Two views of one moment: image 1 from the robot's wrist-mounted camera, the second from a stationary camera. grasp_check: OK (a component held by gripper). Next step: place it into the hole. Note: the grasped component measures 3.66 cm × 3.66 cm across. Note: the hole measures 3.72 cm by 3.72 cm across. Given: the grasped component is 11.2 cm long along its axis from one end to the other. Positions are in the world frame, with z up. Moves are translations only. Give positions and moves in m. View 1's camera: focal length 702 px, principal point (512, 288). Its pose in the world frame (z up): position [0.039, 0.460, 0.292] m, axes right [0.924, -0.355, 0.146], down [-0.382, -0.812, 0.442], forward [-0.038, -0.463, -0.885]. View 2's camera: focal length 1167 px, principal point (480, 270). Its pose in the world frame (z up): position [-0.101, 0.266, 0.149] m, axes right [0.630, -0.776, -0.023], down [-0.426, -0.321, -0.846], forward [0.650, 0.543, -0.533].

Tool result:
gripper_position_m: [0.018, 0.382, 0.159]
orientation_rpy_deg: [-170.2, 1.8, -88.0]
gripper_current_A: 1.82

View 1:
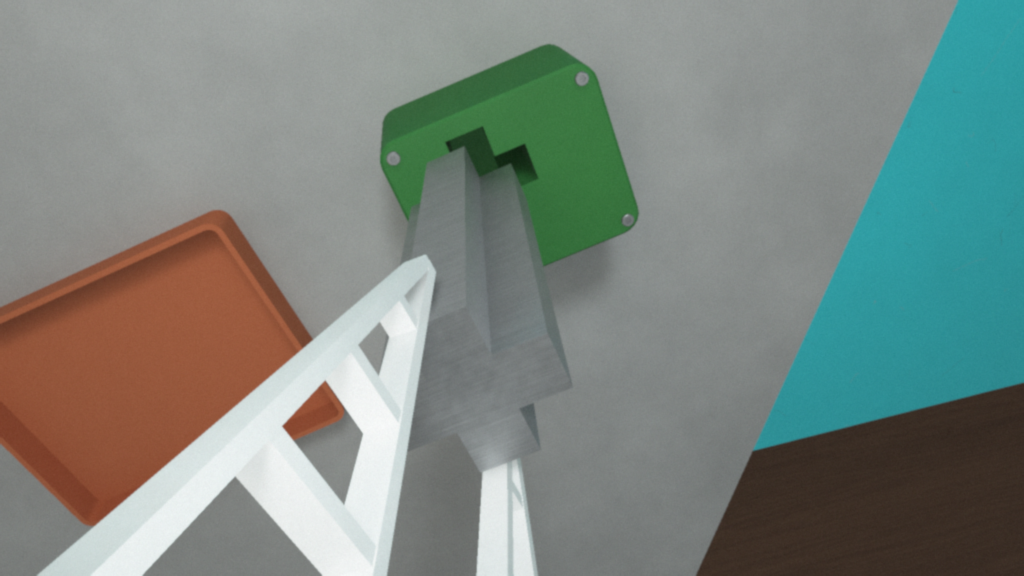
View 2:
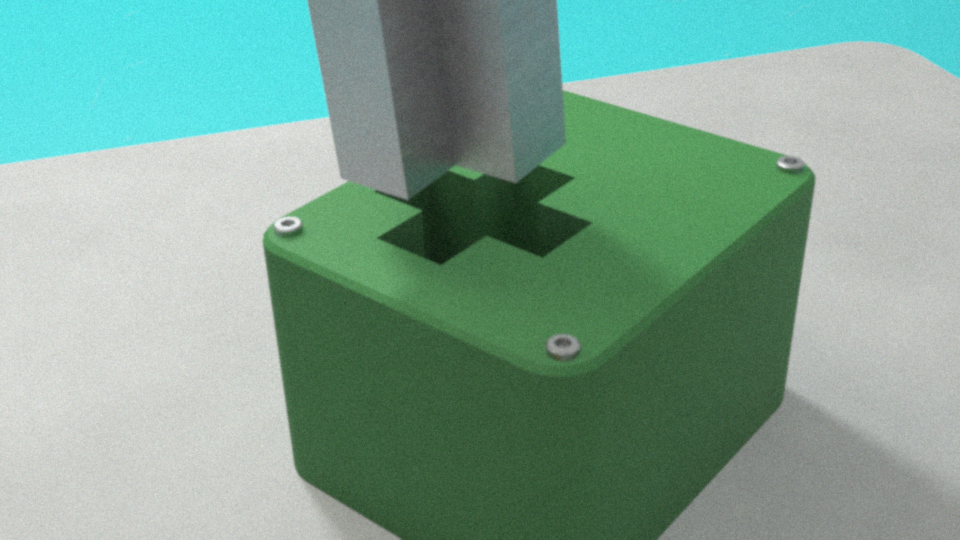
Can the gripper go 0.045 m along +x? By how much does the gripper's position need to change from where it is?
[0.045, 0.000, 0.000]
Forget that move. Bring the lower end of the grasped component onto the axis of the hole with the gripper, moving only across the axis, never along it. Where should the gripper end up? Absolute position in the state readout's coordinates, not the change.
[0.025, 0.382, 0.159]
